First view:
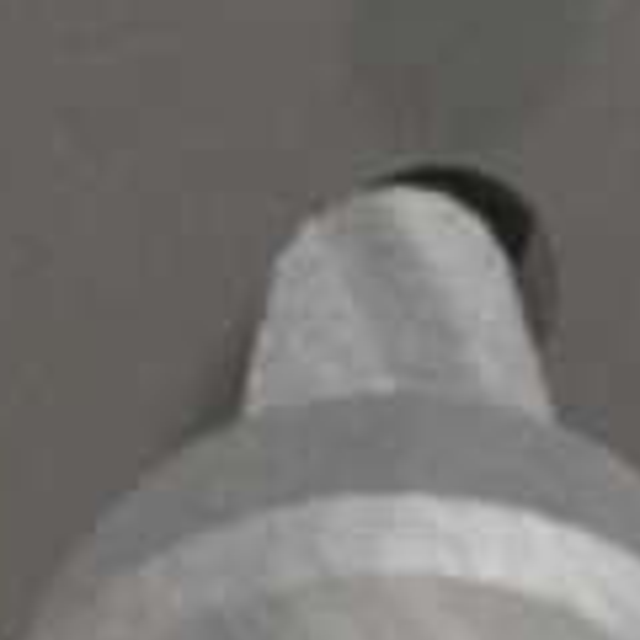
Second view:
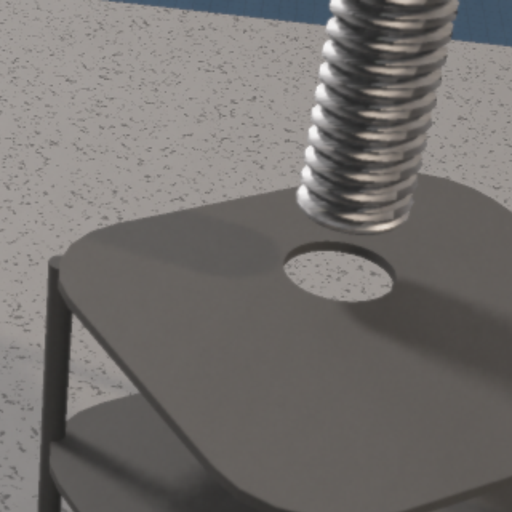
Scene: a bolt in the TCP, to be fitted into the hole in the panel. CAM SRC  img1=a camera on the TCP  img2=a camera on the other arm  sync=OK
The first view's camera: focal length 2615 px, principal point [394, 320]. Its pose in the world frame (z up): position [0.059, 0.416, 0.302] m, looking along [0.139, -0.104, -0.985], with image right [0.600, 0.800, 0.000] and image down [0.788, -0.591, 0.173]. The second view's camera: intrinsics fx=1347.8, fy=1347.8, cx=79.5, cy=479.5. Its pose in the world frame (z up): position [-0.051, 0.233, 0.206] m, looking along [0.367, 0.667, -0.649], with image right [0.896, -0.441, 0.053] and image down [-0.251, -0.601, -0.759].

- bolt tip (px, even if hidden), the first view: [394, 307]
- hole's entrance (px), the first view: [440, 282]
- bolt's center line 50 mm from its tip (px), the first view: [394, 443]
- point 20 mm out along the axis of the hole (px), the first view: [444, 323]
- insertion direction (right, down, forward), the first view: [0.00, -0.17, 0.98]
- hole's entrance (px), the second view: [339, 270]
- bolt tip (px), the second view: [351, 208]
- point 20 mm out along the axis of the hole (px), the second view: [360, 170]
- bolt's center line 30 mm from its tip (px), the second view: [386, 39]
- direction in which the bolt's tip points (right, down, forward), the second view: [-0.05, 0.76, 0.65]
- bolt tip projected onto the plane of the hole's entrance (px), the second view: [336, 281]
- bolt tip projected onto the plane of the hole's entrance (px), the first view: [394, 278]
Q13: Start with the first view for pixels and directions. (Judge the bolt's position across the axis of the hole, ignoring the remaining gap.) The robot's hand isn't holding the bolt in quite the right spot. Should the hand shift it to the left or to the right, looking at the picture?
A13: It should shift it to the right.
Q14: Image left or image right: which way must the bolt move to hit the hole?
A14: Image right
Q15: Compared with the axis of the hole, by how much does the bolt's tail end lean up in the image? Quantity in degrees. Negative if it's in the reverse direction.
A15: 0.0
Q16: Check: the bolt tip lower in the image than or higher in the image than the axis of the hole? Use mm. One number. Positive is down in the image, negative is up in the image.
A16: -0.4
